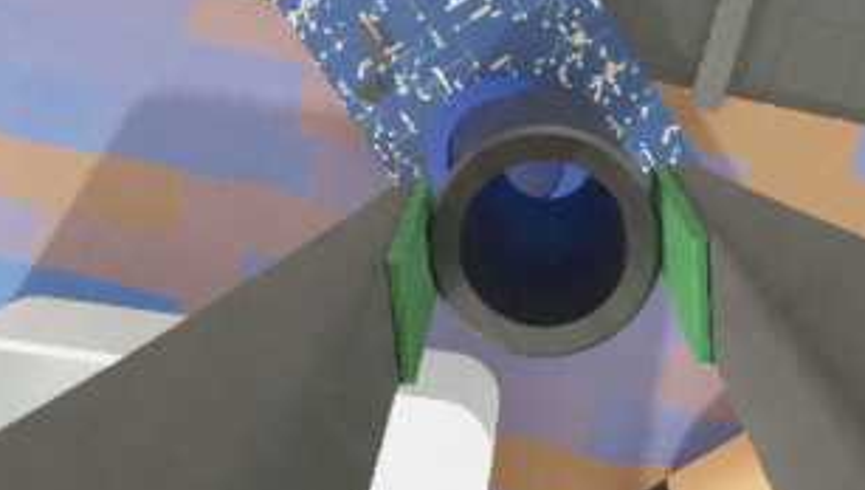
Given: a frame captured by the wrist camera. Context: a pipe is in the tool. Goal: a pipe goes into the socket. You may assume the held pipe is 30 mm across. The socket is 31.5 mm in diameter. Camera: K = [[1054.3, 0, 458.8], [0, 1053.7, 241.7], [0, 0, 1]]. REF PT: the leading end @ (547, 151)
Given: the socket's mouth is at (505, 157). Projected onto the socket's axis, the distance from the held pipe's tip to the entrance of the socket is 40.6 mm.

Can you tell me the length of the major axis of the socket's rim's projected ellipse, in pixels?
119 px
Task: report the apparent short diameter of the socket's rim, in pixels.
118 px
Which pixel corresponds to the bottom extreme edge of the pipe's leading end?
(546, 217)
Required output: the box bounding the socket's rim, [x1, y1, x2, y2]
[446, 97, 564, 215]
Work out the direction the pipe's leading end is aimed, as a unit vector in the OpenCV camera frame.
[0.09, -0.20, 0.98]
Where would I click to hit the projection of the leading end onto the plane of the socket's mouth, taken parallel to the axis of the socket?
(548, 133)
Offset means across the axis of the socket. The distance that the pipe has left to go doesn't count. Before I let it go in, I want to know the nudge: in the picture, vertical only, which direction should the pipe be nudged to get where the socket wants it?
Down
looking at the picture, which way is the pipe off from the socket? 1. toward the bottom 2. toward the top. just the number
2
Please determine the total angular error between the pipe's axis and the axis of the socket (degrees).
0°
